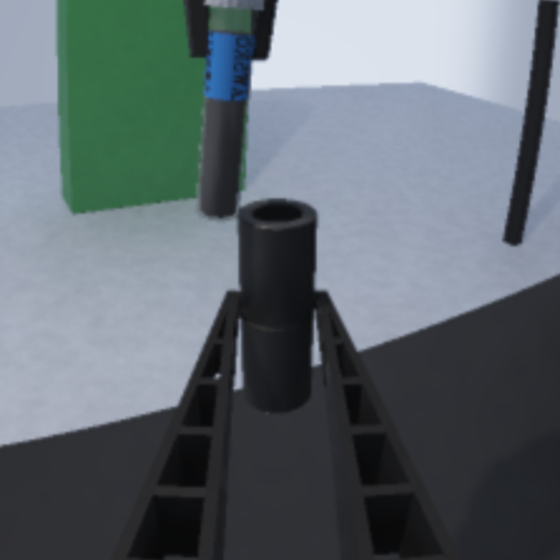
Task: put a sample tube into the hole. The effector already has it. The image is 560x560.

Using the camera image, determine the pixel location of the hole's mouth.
[277, 212]
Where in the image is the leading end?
[217, 214]
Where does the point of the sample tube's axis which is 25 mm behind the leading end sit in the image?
[224, 123]
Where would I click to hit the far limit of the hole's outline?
[276, 202]
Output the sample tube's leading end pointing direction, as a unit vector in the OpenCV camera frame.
[-0.09, 0.96, 0.26]
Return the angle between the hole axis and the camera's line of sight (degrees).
68.2
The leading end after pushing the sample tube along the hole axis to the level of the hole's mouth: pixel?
[217, 220]
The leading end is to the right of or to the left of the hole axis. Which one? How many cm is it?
1.64 cm left
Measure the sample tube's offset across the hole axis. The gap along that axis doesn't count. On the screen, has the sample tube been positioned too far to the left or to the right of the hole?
It has been positioned too far to the left.
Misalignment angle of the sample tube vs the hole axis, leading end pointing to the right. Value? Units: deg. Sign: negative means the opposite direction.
-5.7
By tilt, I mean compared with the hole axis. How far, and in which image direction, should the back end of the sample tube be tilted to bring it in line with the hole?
5.7° to the left
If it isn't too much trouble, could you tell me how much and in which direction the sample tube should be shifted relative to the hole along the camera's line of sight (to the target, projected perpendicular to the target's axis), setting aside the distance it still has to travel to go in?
5.1 mm away from the camera
